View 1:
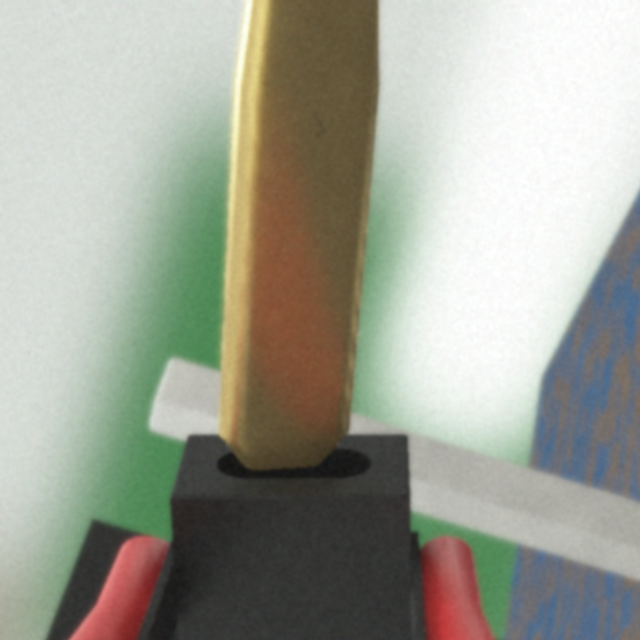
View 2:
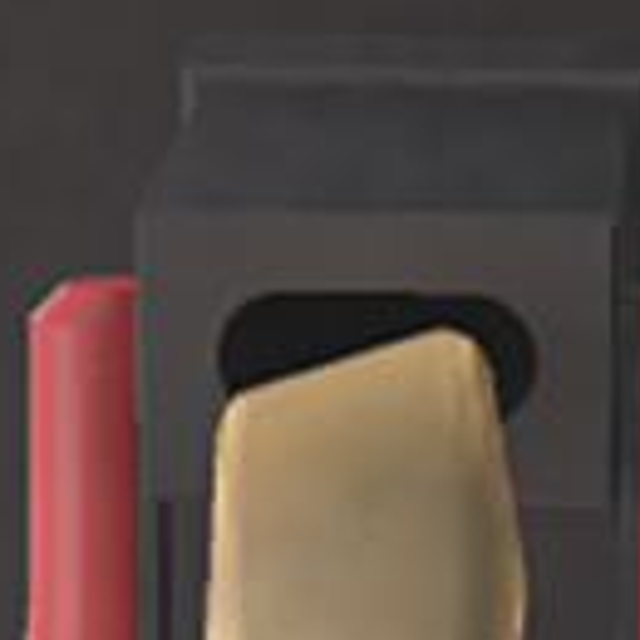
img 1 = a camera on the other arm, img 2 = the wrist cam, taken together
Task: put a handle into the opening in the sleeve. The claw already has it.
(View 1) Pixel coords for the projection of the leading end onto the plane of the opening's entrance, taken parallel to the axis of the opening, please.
(282, 468)
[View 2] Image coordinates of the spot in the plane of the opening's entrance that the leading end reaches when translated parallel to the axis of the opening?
(354, 384)
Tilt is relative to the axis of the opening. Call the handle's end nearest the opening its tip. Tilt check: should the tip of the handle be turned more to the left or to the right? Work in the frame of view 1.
right
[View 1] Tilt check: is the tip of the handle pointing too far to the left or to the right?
left
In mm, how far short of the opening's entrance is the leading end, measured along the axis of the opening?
0.9 mm
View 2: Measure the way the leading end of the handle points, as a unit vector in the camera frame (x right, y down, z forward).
[-0.08, -0.27, 0.96]
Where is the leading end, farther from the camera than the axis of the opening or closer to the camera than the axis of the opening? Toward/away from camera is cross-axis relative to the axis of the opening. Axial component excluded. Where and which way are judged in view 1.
Closer
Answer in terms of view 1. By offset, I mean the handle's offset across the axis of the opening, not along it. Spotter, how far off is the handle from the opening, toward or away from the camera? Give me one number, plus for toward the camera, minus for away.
+1.3 mm
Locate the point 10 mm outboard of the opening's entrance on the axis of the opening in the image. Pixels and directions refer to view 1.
(291, 382)
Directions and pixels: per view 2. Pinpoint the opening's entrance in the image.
(377, 360)
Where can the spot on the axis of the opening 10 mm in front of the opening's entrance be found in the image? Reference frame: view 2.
(364, 405)
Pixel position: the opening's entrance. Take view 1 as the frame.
(294, 463)
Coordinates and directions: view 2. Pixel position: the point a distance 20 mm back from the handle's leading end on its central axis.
(359, 486)
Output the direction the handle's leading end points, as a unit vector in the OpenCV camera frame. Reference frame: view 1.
[-0.09, 0.90, 0.42]
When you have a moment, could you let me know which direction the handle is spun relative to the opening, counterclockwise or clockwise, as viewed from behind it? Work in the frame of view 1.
Counterclockwise
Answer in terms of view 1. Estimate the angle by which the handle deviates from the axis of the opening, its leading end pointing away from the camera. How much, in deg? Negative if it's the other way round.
1
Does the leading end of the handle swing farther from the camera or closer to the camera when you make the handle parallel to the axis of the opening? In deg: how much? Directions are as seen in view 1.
1° closer
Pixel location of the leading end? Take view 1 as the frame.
(282, 461)
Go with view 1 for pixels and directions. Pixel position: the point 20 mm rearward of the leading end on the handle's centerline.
(293, 296)
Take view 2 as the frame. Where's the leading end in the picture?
(353, 388)
